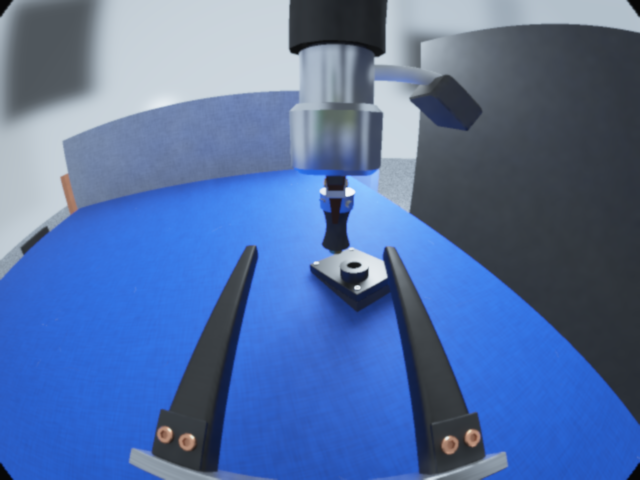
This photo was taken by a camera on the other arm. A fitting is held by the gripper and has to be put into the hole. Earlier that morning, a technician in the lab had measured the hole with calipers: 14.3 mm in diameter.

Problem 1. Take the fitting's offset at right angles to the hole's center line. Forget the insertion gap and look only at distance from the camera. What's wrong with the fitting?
Too far from the camera.
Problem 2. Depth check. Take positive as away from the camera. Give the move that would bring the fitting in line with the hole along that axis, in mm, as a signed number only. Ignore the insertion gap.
-14.1
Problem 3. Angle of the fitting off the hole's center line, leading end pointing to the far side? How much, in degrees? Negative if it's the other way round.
6
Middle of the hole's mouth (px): (354, 265)
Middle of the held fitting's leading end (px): (335, 251)
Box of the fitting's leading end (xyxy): [329, 247, 342, 254]
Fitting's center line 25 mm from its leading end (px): (336, 227)
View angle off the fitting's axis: 59 deg
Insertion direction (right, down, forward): [0.09, 0.92, 0.38]
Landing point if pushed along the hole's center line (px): (336, 259)
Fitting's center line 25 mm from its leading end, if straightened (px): (333, 226)
